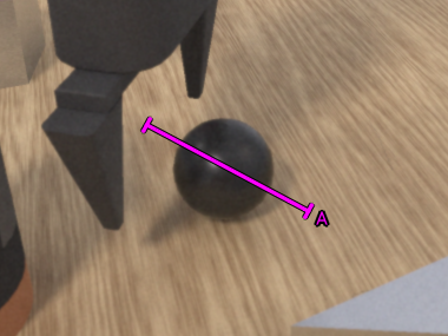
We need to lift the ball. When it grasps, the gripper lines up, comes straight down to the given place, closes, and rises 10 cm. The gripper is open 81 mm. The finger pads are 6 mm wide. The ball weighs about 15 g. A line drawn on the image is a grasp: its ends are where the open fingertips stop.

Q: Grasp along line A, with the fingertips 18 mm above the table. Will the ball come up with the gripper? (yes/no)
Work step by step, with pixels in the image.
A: Open fingertips: (146, 124) and (308, 211)
Way in: clear.
The fingers overlap it by 19 mm from their tips.
Width at the pads: 36 mm
Once gripped, the pads press on it head-on.
Weight: about 15 g
Center of mass: (223, 168), 2 mm horizontally from the middle of where it's gripped
The pads can hold that.
Answer: yes
